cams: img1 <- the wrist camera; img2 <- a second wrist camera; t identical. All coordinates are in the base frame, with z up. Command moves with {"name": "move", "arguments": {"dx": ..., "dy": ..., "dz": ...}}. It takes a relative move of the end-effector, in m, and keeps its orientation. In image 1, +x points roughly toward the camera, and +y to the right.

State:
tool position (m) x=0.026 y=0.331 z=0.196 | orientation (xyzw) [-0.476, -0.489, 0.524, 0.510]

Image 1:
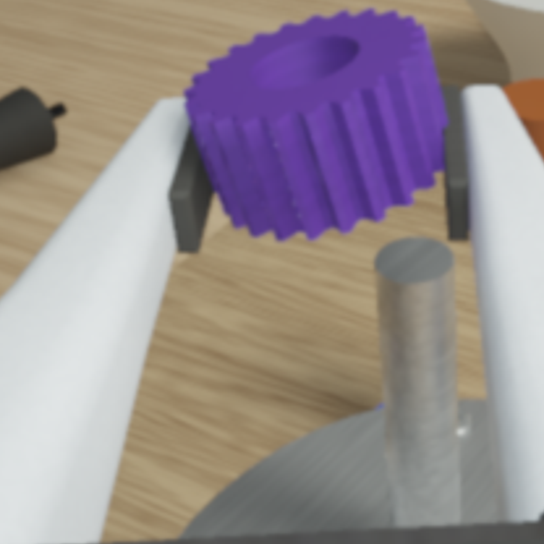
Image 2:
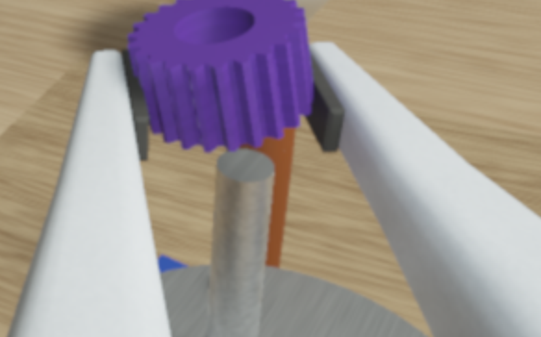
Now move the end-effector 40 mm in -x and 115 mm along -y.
{"name": "move", "arguments": {"dx": -0.040, "dy": -0.115, "dz": 0.000}}
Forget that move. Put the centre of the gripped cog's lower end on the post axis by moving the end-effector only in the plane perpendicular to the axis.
{"name": "move", "arguments": {"dx": -0.014, "dy": 0.007, "dz": 0.000}}
